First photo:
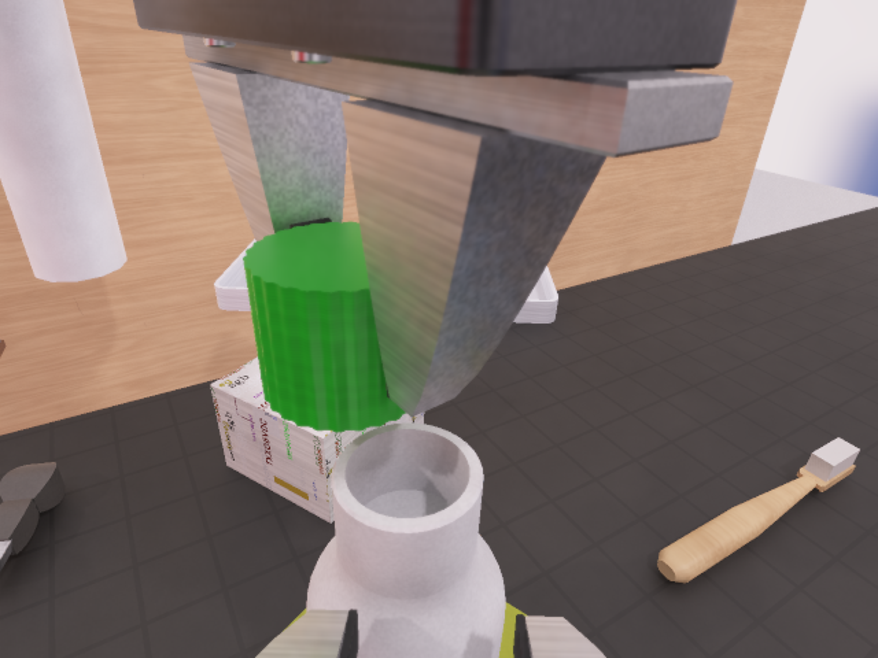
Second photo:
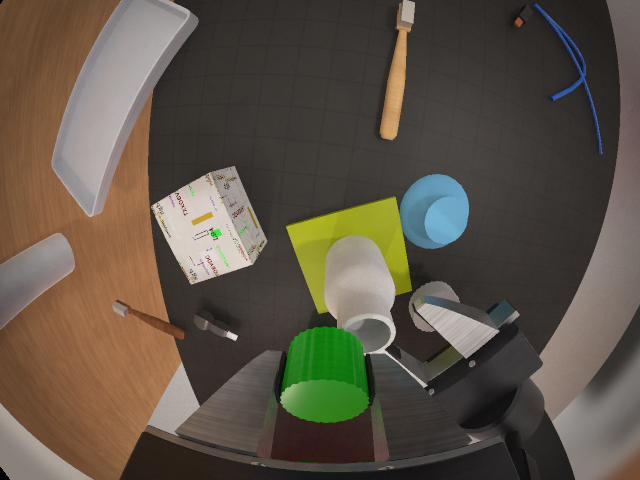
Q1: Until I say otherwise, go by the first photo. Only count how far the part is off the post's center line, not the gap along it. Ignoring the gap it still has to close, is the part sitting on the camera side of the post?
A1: No
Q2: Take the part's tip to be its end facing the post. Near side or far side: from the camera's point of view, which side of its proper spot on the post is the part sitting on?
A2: Far side
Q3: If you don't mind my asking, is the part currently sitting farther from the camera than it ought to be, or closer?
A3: farther
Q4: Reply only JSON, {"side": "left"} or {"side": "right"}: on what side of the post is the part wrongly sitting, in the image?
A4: {"side": "left"}
